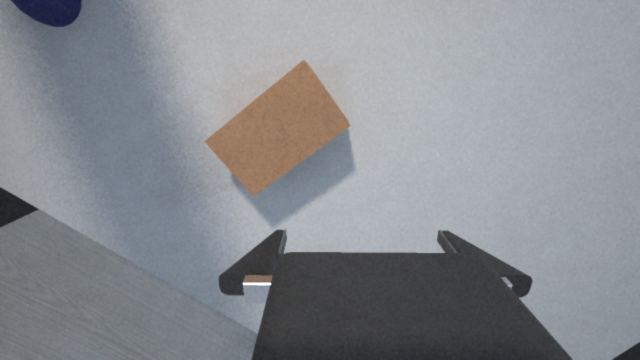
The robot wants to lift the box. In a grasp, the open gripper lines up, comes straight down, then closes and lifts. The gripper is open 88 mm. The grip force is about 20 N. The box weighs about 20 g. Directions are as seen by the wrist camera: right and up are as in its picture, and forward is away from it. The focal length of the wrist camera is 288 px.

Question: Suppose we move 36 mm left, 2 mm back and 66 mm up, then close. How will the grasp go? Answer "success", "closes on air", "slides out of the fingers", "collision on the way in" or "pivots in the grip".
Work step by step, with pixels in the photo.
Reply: Open fingertips: (223, 120) and (375, 121)
Their height above the table: 13 mm
Way in: clear.
The fingers overlap it by 16 mm from their tips.
Width at the pads: 66 mm
Once gripped, the pads press on it about 15° from head-on.
Weight: about 20 g
Center of mass: (280, 128), 7 mm horizontally from the middle of where it's gripped
The pads can hold that.
Answer: success
